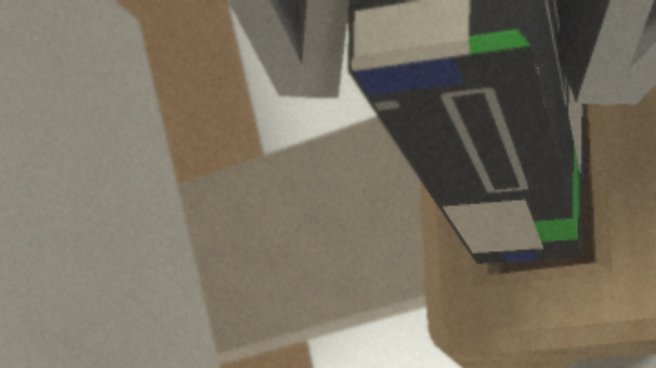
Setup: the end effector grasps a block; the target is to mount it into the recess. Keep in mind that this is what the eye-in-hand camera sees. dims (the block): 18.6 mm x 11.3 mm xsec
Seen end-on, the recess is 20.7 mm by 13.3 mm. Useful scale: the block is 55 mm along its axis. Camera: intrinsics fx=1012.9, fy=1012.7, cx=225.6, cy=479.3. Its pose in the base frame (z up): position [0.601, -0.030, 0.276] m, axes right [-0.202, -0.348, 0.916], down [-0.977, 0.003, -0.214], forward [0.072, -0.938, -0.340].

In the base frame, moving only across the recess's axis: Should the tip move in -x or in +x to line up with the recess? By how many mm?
+x, 4 mm
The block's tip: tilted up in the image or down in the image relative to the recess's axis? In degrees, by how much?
down, 2°
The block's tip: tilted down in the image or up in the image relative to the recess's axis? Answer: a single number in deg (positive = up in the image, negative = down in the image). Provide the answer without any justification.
-2
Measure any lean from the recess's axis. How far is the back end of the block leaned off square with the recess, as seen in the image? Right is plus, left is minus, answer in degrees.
-3°
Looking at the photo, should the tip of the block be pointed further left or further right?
It should be pointed further left.
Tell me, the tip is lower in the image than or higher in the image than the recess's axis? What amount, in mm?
lower, 4 mm
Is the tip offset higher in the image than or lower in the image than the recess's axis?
lower
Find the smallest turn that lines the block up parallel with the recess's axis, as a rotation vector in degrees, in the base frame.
[2, 0, 2]
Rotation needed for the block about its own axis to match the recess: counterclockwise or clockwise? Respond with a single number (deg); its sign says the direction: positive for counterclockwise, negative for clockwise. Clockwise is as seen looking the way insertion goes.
4
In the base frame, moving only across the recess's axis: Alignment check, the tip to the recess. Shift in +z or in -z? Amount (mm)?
+z, 1 mm
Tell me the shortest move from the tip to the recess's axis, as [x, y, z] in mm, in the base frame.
[3.7, 0.0, 0.6]
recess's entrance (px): (536, 185)
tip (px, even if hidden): (530, 179)
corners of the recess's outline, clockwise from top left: (478, 113), (587, 94), (596, 259), (486, 272)
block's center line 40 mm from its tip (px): (475, 17)
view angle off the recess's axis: 16°
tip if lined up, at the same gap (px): (528, 146)
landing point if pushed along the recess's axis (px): (537, 214)
